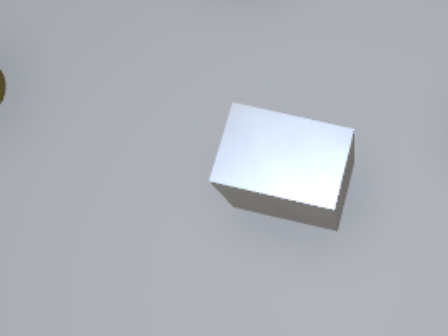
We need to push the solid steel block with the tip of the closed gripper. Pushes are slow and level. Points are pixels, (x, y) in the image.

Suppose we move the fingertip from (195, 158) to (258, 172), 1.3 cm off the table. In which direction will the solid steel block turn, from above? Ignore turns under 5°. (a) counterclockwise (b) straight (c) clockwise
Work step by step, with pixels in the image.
In the image, it goes mostly right.
The center of mass is at (289, 171). Projected to the push's height, it's at (292, 180).
The push's line passes through the center of mass.
Pushing right, through the center of mass, slides it with almost no turn.
Answer: b
